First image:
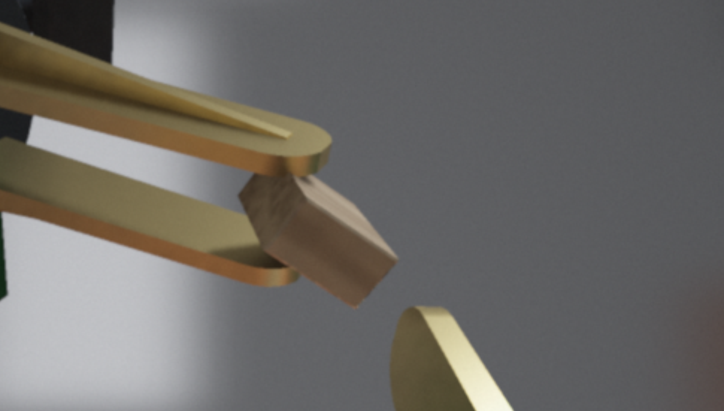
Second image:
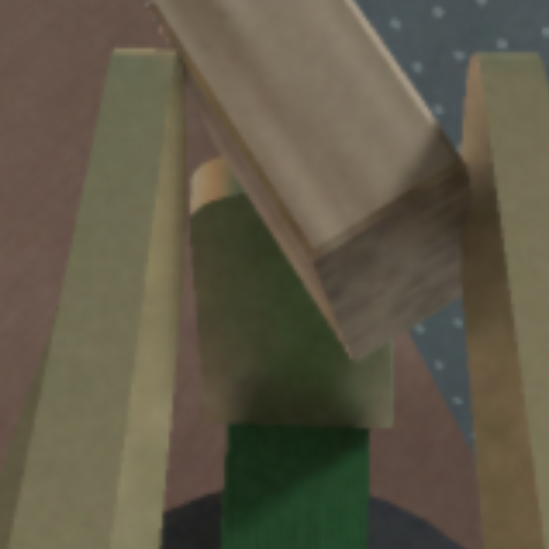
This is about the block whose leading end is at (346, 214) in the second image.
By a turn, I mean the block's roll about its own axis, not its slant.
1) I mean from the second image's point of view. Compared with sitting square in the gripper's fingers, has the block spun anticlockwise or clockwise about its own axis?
Anticlockwise
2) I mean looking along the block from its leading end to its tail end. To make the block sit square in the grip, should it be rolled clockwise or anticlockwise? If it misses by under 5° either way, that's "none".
Anticlockwise
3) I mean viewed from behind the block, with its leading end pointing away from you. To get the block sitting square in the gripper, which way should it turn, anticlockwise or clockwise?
Clockwise
